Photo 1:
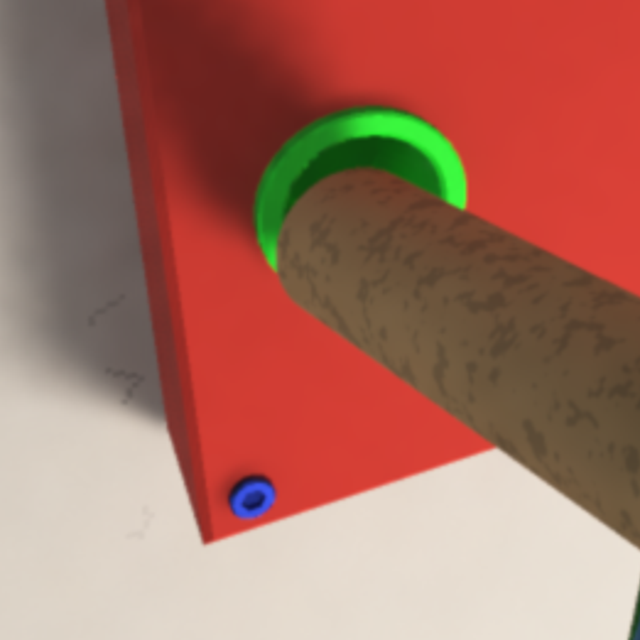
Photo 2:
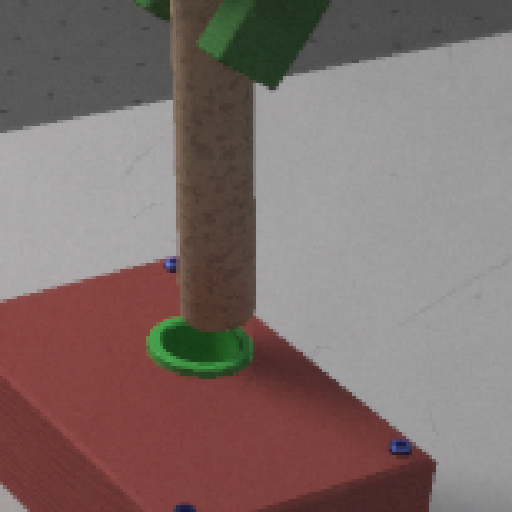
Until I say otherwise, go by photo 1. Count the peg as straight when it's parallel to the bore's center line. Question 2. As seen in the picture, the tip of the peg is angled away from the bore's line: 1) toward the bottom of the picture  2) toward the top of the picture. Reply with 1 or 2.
1
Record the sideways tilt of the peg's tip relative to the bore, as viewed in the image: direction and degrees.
Left, 11°
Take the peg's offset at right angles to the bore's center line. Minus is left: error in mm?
-3.8 mm
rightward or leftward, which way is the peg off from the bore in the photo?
leftward
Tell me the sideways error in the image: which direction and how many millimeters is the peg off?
Left, 3.8 mm
